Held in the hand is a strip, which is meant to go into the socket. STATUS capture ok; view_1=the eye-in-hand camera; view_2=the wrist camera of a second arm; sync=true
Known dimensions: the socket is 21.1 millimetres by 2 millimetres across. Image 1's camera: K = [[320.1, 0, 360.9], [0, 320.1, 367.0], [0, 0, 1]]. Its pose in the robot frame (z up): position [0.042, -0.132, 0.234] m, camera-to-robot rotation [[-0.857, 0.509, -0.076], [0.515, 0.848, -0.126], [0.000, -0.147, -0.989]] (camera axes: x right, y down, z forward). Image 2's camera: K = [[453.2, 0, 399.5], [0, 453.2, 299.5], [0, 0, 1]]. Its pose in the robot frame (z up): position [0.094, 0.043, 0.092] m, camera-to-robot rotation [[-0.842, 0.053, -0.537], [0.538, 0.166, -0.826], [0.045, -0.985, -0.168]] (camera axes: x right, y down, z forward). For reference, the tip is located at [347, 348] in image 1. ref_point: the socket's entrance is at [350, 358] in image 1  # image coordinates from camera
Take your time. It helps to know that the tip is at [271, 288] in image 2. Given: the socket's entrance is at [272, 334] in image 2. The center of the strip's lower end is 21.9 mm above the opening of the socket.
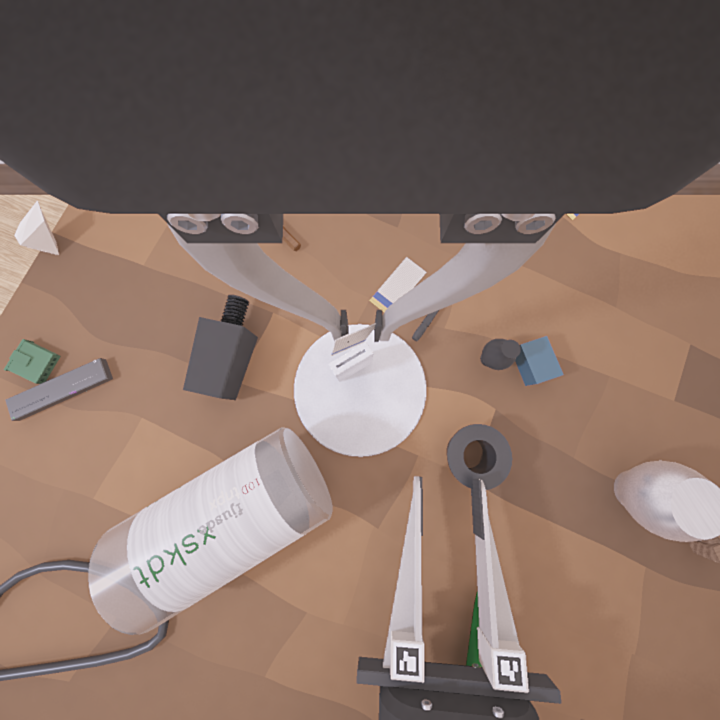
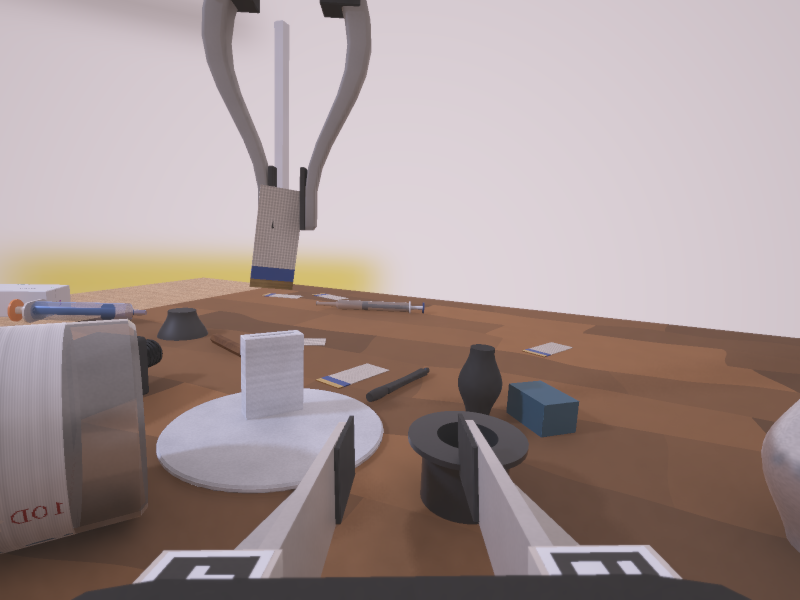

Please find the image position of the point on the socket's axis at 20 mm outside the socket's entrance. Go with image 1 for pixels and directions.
[349, 352]
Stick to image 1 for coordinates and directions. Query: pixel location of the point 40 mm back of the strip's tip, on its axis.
[355, 334]
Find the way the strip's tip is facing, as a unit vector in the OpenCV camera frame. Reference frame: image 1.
[-0.13, 0.10, 0.99]
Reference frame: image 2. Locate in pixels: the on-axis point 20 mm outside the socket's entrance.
[272, 292]
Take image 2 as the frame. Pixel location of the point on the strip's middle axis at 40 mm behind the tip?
[281, 203]
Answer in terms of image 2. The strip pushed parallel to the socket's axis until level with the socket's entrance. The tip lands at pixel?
[271, 333]
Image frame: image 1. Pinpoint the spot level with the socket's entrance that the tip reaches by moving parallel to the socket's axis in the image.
[349, 355]
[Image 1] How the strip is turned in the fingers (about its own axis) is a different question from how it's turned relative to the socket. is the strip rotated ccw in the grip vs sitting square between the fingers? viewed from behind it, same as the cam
yes
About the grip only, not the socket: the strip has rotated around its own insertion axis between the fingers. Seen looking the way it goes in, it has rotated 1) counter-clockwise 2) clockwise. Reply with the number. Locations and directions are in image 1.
1
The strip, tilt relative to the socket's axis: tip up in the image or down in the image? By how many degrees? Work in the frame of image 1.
up, 3°
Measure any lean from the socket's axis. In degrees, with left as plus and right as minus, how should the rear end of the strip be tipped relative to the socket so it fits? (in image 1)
+7°
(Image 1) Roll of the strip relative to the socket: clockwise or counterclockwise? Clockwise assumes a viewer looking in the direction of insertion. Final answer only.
clockwise
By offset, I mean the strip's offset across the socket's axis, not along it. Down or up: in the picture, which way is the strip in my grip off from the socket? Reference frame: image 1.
up
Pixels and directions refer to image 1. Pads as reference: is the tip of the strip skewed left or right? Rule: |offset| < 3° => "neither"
left
